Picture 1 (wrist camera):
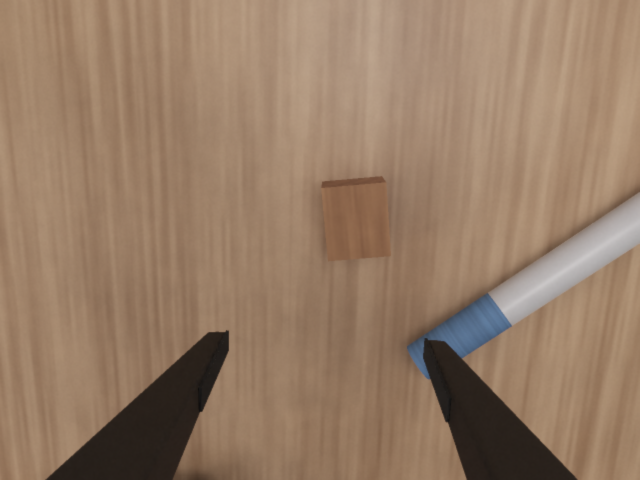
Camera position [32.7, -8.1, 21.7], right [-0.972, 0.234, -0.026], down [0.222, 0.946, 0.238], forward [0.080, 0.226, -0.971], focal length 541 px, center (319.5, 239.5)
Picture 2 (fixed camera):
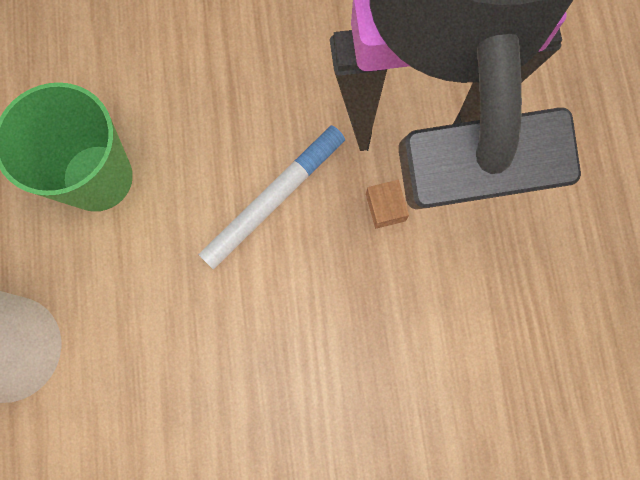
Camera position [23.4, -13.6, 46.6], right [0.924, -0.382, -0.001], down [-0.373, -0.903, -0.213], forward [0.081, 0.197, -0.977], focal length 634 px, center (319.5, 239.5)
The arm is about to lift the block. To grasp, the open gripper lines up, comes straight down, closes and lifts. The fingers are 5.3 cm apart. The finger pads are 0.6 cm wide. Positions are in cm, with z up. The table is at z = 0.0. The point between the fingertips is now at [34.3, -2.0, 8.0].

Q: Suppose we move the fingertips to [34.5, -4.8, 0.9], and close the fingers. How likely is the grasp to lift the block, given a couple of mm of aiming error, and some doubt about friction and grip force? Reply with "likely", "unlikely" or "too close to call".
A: unlikely

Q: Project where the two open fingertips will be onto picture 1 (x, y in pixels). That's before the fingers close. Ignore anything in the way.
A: [239, 198] and [375, 203]

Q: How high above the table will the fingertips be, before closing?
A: 0.9 cm
